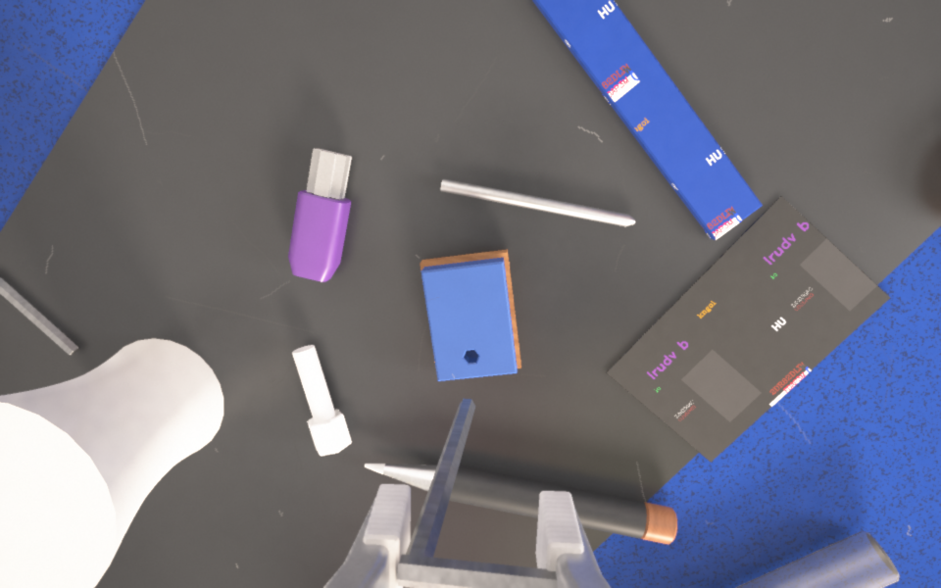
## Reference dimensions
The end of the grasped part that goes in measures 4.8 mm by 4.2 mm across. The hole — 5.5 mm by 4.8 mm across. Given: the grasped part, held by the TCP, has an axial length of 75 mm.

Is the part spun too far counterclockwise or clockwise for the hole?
Clockwise
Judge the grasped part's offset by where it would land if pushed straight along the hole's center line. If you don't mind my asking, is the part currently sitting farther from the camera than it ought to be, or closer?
farther
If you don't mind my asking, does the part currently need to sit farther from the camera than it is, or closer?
closer
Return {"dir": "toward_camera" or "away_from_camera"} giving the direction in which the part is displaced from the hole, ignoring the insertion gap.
{"dir": "away_from_camera"}
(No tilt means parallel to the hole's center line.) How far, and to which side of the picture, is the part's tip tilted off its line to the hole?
3° to the right
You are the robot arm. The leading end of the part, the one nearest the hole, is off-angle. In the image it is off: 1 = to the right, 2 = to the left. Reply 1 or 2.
1
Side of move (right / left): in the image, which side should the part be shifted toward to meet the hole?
Left
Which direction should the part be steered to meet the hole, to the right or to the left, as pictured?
It should be steered to the left.
